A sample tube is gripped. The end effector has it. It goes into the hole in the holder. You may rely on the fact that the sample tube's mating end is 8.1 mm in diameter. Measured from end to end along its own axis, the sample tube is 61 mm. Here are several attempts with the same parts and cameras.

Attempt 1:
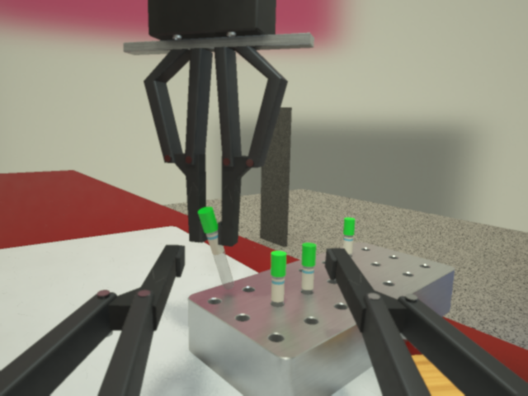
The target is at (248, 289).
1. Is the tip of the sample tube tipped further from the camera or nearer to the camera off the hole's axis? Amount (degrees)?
further, 12°
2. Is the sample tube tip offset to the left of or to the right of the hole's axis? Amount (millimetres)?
left, 13.3 mm
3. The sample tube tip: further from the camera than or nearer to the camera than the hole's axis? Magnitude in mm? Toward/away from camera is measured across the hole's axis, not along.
nearer, 2.6 mm
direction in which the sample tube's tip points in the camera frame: [0.21, 0.90, 0.39]

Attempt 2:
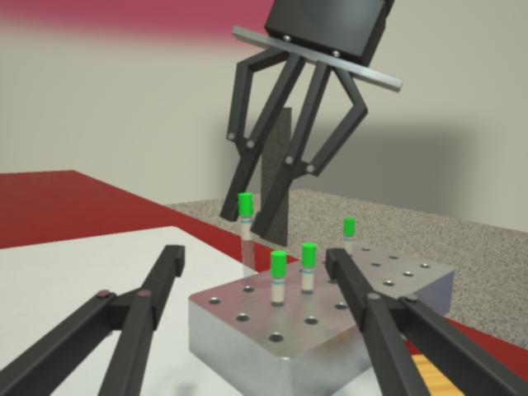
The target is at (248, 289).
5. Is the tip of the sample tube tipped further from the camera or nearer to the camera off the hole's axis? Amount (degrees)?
nearer, 1°
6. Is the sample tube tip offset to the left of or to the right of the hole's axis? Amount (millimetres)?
right, 0.4 mm
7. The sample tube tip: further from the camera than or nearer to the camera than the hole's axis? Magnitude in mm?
further, 1.3 mm
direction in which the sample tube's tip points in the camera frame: [0.04, 0.99, 0.16]

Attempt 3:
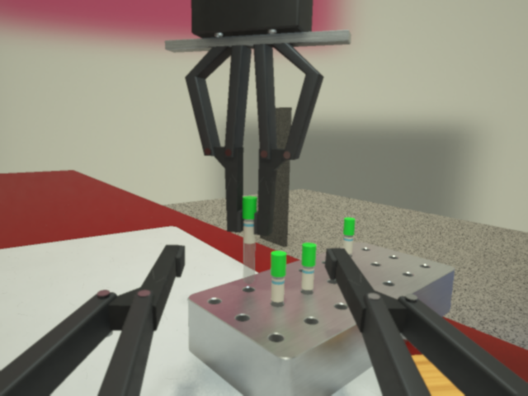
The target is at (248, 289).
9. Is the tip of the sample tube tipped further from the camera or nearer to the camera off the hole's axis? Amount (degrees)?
0°
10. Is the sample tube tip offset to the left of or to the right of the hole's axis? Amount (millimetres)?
0.0 mm
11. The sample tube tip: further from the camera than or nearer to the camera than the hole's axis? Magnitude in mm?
0.0 mm
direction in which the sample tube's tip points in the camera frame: [-0.02, 0.98, 0.18]

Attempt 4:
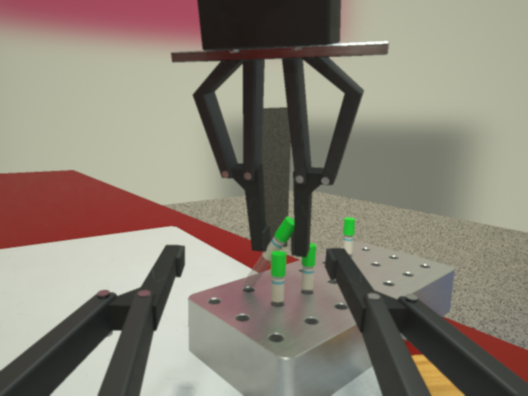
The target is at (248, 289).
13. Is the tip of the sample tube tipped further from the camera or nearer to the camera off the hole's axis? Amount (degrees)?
further, 14°
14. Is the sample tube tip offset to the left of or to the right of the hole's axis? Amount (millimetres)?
left, 2.1 mm
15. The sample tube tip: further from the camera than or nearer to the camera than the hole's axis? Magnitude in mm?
nearer, 0.2 mm
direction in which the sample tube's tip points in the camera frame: [-0.51, 0.79, 0.35]
